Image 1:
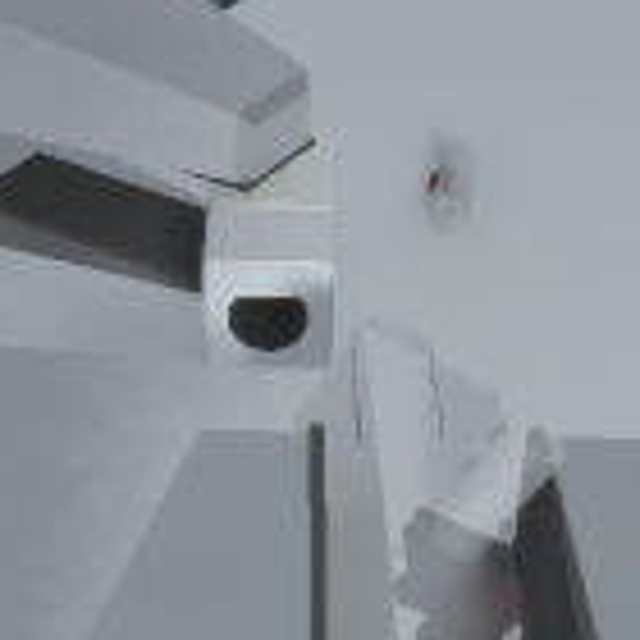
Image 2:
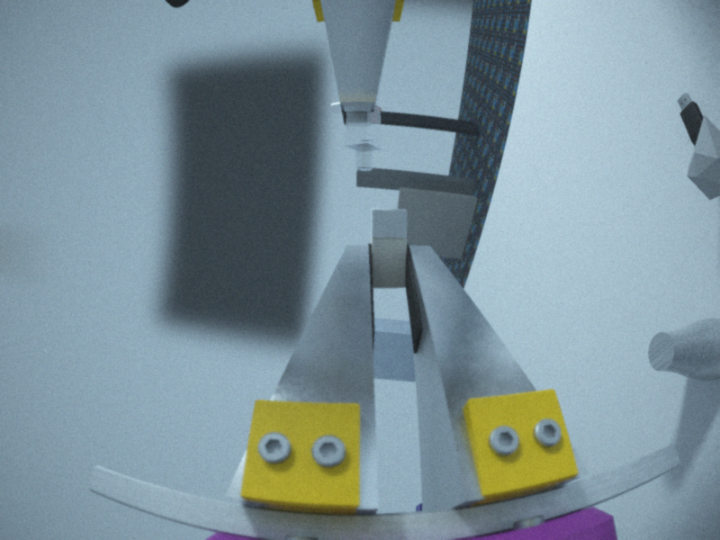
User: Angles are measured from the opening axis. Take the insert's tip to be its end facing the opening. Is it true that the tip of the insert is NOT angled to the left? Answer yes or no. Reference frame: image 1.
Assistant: no
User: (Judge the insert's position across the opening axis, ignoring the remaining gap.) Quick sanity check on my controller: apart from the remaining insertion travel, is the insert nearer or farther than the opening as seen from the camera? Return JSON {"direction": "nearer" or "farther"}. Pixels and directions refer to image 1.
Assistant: {"direction": "nearer"}
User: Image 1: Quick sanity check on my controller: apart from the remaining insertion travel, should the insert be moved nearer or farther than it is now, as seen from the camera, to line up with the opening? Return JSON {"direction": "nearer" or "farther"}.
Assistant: {"direction": "farther"}
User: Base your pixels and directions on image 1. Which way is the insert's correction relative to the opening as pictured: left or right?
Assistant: Left
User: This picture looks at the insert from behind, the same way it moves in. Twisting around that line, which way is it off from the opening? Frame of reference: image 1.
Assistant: Clockwise.
